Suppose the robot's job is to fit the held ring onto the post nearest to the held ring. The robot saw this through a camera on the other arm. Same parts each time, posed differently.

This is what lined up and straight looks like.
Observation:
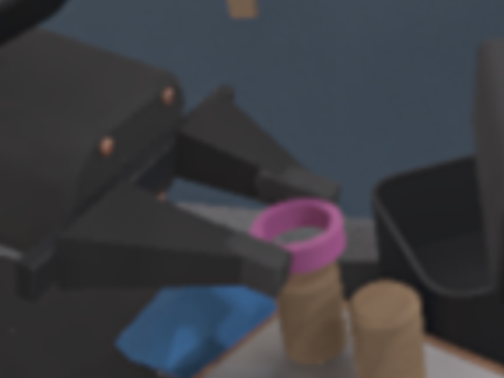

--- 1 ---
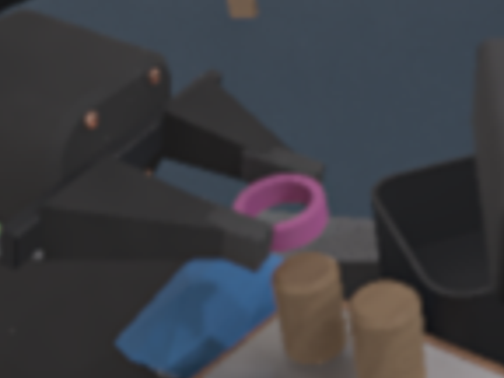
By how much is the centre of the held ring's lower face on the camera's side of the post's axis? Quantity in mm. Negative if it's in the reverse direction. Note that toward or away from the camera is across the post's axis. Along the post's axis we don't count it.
-6

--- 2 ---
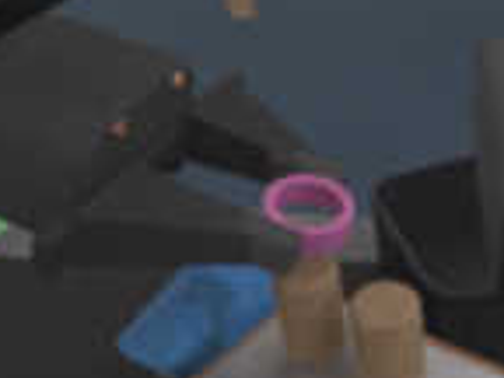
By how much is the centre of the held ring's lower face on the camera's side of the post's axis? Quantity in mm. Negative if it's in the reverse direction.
-6

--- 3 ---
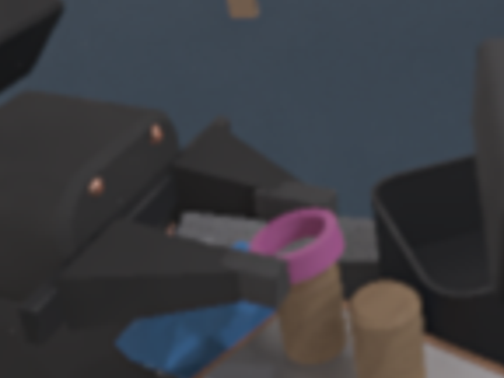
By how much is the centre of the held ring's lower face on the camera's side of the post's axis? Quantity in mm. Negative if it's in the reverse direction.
0

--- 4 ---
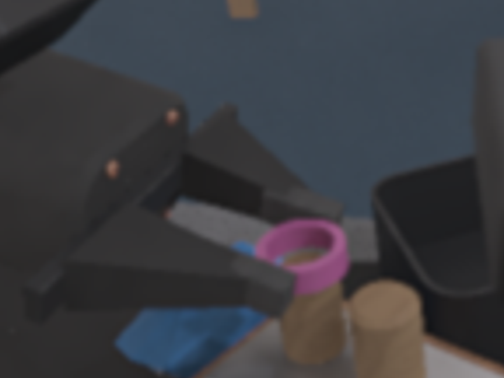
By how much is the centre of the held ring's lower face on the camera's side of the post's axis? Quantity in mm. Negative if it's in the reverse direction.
0

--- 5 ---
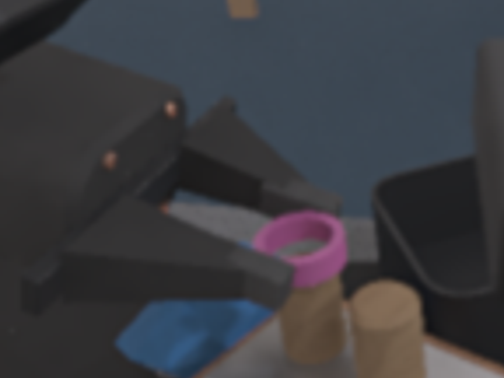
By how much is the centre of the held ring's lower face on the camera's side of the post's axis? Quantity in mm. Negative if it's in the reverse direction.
0

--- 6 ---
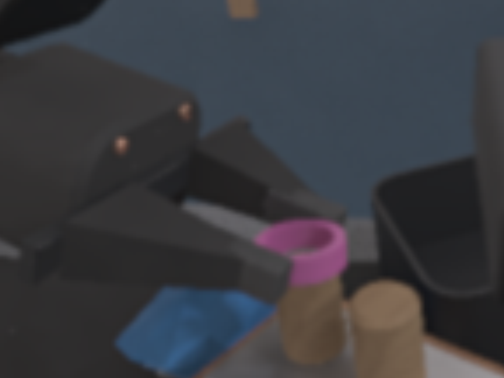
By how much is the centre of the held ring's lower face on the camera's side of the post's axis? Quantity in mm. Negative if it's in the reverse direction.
2

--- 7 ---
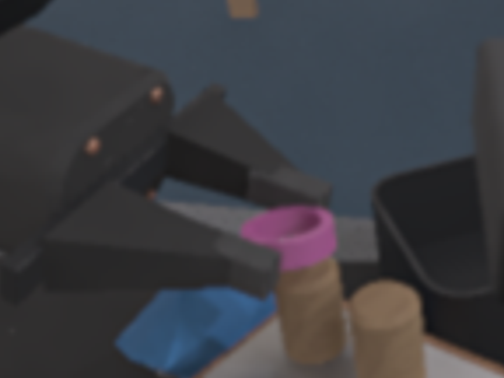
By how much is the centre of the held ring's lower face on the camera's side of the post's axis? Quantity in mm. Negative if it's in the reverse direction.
4
